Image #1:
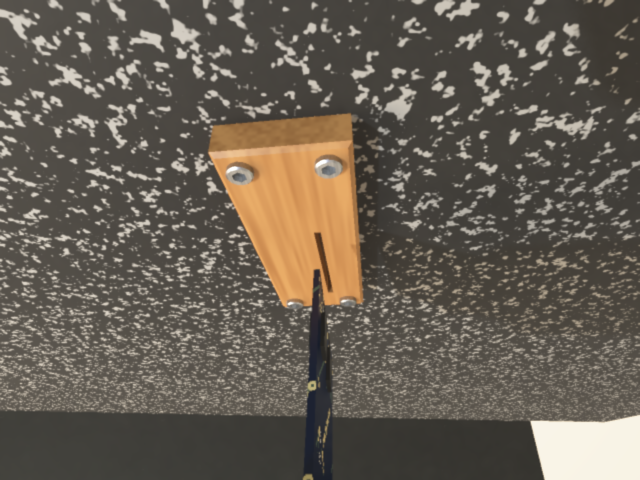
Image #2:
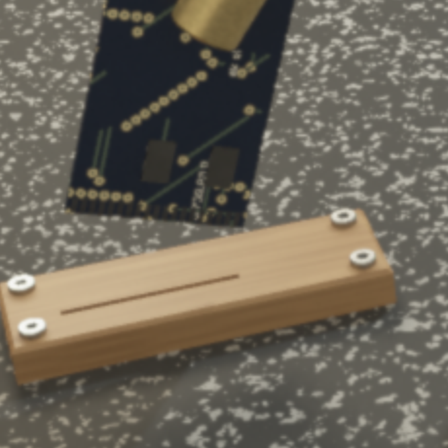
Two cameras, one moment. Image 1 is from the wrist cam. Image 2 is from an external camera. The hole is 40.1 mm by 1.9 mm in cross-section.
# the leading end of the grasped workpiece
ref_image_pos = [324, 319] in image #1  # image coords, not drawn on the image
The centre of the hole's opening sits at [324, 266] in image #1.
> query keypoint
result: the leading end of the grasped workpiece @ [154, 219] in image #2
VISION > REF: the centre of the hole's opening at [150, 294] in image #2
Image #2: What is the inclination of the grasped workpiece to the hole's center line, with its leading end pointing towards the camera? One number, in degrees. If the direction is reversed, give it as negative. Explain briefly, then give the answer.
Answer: If it were straight, the grasped workpiece would be seen about 61° from end-on
It's seen about 63° from end-on
Its back end leans 63 - 61 = 2° further from the camera, so its leading end points nearer to the camera
Answer: 2
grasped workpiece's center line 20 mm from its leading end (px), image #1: [322, 383]
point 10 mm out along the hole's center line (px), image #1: [325, 295]
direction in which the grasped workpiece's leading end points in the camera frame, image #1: [0.02, -0.65, 0.76]
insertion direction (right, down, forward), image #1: [0.00, -0.86, 0.52]
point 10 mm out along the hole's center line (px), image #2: [144, 256]
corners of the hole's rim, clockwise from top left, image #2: [59, 311], [238, 273], [240, 277], [61, 315]
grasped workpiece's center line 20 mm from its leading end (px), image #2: [171, 138]
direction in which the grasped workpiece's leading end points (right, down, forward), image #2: [-0.26, 0.88, 0.39]
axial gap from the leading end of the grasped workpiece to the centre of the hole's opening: 18.6 mm
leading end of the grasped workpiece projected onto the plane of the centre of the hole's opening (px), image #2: [166, 291]
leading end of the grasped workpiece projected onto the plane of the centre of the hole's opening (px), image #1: [323, 261]
